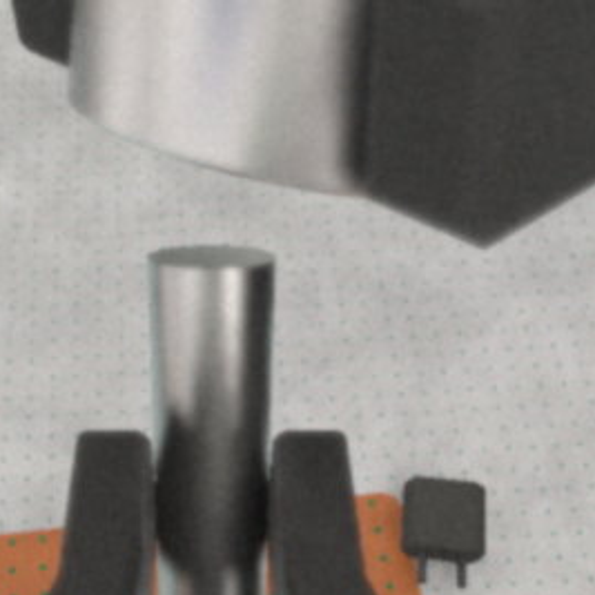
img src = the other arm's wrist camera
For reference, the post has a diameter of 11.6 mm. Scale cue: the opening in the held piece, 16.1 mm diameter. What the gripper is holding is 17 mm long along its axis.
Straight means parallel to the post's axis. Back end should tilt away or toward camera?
away
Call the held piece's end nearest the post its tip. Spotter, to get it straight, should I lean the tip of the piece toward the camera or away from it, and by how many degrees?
Toward the camera, 7°
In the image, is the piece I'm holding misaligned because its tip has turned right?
No
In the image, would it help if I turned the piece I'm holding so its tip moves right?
Yes
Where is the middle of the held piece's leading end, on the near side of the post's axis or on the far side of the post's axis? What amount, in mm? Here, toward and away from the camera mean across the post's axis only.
near side, 7.9 mm
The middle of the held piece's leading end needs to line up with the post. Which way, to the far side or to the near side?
far side
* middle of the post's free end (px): [211, 256]
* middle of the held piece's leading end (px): [269, 137]
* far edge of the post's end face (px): [213, 245]
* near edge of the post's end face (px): [209, 269]
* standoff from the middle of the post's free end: 10.3 mm
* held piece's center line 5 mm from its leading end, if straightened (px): [271, 62]
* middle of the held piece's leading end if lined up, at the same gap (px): [211, 131]
